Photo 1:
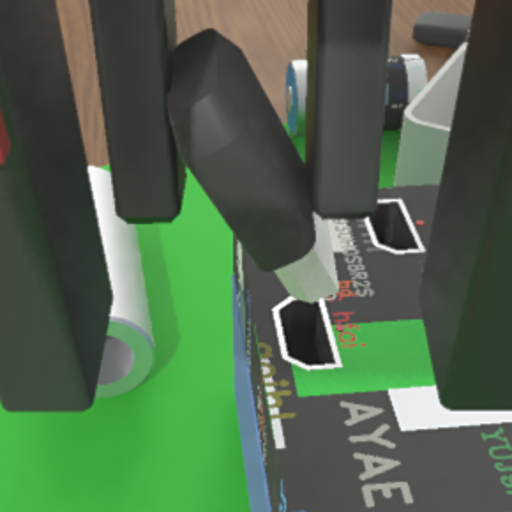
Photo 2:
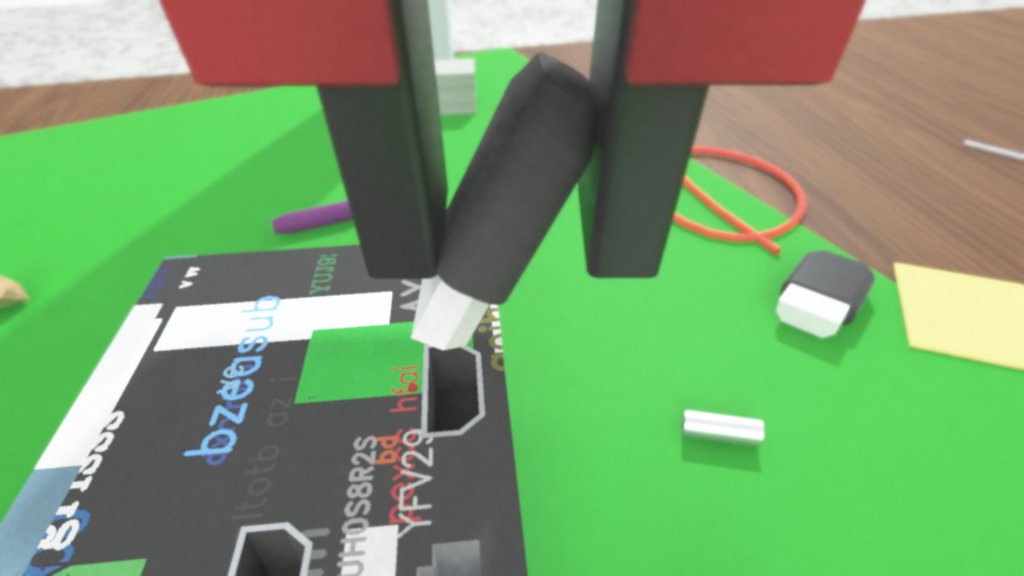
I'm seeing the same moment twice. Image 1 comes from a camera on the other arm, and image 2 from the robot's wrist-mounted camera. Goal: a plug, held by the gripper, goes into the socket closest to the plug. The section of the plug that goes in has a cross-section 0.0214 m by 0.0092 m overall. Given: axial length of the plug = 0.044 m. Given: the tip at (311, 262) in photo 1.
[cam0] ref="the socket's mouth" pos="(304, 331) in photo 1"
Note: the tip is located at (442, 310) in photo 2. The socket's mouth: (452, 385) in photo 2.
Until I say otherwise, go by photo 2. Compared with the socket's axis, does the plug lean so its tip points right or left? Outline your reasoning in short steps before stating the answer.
Tip at (442, 310)
30 mm back along its center line: (522, 162)
If it were straight, that would be at (423, 151)
The difference has a component of 98.5 px right
At about 6.82 px/mm, that's 98.5 / 6.82 = 14.4 mm
Its rear end leans asin(14.4 / 30) = 29° that way, so its tip points left
Final answer: left
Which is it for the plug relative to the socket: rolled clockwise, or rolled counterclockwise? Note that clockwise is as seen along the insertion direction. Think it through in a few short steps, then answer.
Across its tip, its midline runs from (417, 301) to (466, 320)
Matched to the socket, that would run from (417, 302) to (466, 318)
So it's rolled about 5° clockwise
Final answer: clockwise
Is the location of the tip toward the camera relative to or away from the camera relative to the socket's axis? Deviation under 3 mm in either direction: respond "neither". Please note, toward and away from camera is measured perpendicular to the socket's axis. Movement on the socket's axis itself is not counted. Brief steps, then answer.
Photo 2: tip at (442, 310), socket at (452, 385)
Photo 1: tip at (311, 262), socket at (304, 331)
Let g be the gap along the axis, d the offset away from photo 2's camera, and s the offset to the right in photo 2
s ≈ -0.2 mm
In photo 2 it looks 12.9 mm out along the axis: 0.68 g + 0.73 d = 12.9
In photo 1 it looks 13.1 mm out along the axis: 0.77 g - 0.62 d - 0.17 s = 13.1
Solving: g = 17.8 mm, d = 1.1 mm
Final answer: neither
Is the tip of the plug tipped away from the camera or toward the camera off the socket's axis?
toward
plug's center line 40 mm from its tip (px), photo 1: (205, 89)
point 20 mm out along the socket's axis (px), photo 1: (310, 250)
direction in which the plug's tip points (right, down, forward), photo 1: [0.46, 0.52, 0.72]
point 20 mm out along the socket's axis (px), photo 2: (443, 304)
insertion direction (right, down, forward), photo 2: [0.02, 0.78, 0.62]
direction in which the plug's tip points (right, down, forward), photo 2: [-0.45, 0.76, 0.47]
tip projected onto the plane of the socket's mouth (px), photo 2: (451, 381)
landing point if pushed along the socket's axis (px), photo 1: (306, 334)
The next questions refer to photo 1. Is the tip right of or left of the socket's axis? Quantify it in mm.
right, 0.5 mm
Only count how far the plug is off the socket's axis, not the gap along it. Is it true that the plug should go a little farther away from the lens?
Yes
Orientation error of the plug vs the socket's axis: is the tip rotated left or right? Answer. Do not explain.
right
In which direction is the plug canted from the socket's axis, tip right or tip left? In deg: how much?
right, 27°
